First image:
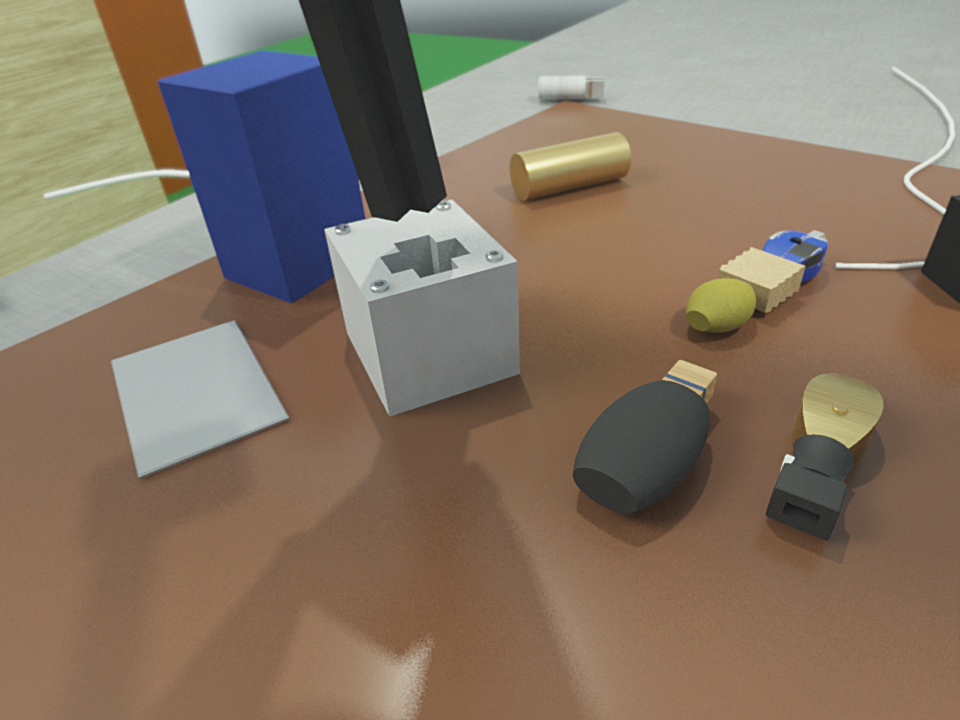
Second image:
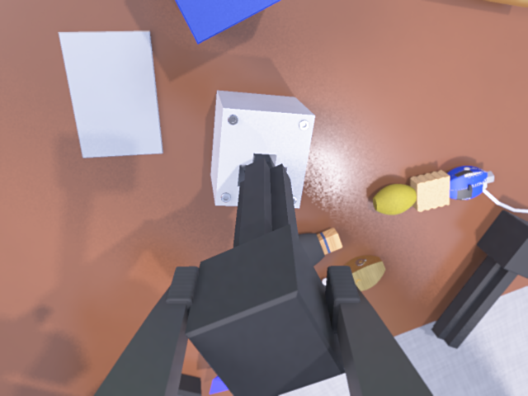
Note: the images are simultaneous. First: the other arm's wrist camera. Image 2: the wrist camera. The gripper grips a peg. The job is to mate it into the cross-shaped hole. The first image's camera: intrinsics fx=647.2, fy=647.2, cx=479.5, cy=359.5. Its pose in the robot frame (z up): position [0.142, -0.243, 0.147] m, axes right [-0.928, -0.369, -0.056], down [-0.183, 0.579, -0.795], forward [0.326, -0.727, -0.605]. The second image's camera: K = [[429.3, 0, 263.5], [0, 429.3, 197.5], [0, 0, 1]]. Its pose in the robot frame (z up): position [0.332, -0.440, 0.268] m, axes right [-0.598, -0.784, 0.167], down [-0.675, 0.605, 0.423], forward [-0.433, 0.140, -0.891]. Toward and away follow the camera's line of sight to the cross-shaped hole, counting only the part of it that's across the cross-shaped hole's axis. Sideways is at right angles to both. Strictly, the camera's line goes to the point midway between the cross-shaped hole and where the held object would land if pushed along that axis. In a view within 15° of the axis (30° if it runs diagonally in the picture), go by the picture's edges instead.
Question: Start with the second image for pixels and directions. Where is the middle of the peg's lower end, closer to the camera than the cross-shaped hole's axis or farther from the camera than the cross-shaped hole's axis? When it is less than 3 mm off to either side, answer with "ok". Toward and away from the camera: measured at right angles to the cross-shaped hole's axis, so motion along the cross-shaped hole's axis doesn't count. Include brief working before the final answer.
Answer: The second image: leading end at [265, 181], cross-shaped hole at [262, 176]
The first image: leading end at [407, 199], cross-shaped hole at [425, 255]
Let g be the gap along the axis, d the offset away from the second image's camera, and s the offset to the right in the second image
s ≈ 0.5 mm
In the second image it looks 2.6 mm out along the axis: 0.41 g + 0.91 d = 2.6
In the first image it looks 18.1 mm out along the axis: 0.89 g - 0.33 d + 0.33 s = 18.1
Solving: g = 18.2 mm, d = -5.3 mm
Final answer: closer
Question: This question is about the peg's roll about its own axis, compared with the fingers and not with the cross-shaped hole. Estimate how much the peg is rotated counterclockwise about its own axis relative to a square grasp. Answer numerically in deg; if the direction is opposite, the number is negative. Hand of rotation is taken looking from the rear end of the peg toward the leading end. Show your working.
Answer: Across its leading end, its midline runs from [244, 190] to [286, 171]
Square in the fingers, that would run from [241, 181] to [288, 180]
So it's rolled about 26° counterclockwise
Final answer: 26
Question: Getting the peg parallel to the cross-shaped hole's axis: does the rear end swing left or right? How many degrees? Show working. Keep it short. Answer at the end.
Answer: Leading end at [265, 181]
50 mm back along its center line: [265, 231]
If it were straight, that would be at [285, 227]
The difference has a component of 19.7 px left
At about 2.39 px/mm, that's 19.7 / 2.39 = 8.2 mm
Its rear end leans asin(8.2 / 50) = 9° that way, so its leading end points right
Final answer: right, 9°
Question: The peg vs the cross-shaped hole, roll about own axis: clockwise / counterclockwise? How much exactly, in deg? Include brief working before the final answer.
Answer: Across its leading end, its midline runs from [244, 190] to [286, 171]
Matched to the cross-shaped hole, that would run from [241, 178] to [288, 183]
So it's rolled about 33° counterclockwise
Final answer: counterclockwise, 33°
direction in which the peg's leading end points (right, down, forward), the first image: [0.18, 0.71, 0.68]
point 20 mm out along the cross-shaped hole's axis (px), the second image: [268, 191]
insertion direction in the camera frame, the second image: [-0.17, -0.42, 0.89]
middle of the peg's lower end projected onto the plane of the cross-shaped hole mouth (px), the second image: [259, 168]
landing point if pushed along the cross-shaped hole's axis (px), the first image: [414, 250]
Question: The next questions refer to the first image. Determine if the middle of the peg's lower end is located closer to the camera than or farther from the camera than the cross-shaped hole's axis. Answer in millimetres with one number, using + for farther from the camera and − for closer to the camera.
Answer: 4.2
